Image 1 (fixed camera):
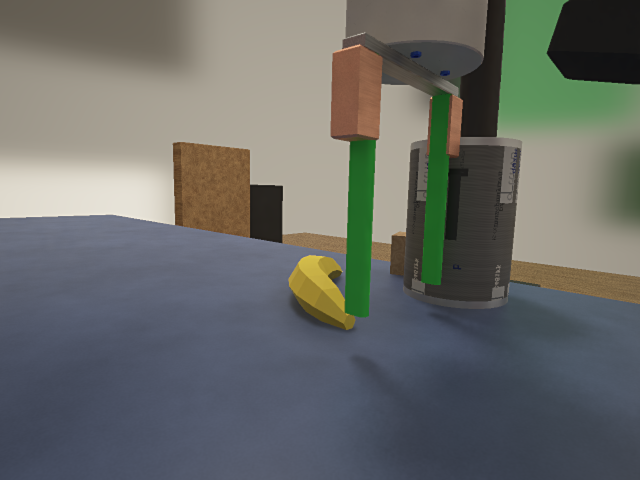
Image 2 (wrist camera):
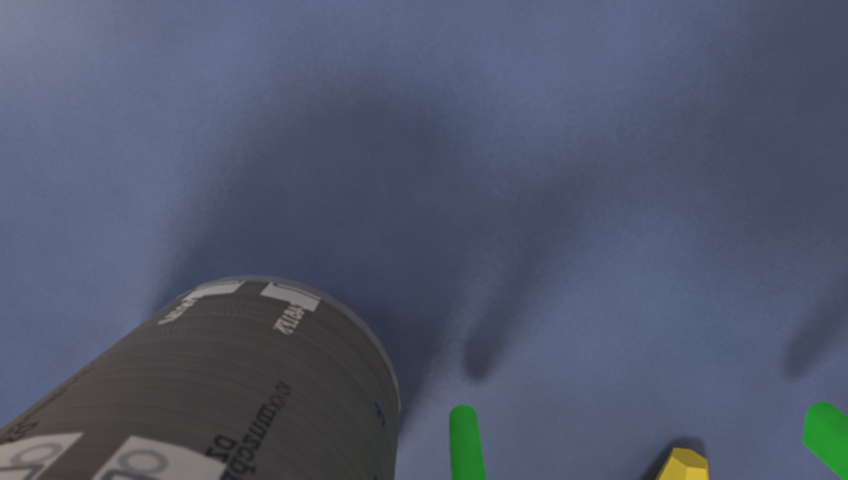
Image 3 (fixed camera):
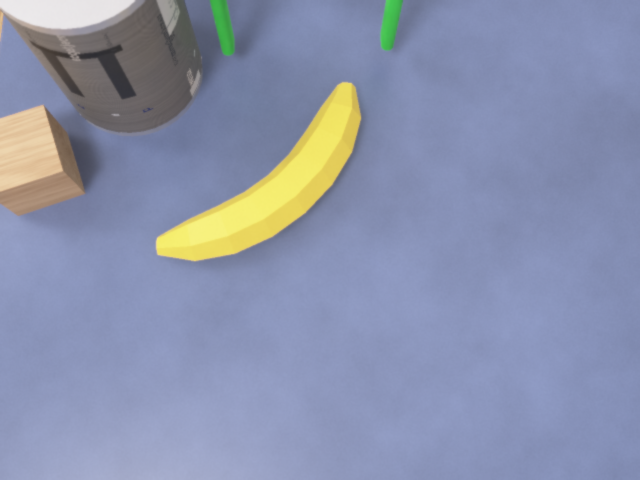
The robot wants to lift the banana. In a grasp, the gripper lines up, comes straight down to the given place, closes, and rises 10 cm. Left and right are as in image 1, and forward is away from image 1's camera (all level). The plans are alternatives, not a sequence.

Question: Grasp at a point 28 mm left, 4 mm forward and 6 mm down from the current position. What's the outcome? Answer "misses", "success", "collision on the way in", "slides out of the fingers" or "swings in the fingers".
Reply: slides out of the fingers

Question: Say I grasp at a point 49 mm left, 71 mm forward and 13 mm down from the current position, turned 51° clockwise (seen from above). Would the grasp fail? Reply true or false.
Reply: false

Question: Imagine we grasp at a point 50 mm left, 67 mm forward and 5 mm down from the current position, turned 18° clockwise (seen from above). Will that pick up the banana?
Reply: No

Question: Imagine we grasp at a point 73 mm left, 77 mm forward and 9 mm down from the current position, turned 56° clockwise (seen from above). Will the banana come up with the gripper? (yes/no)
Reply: yes
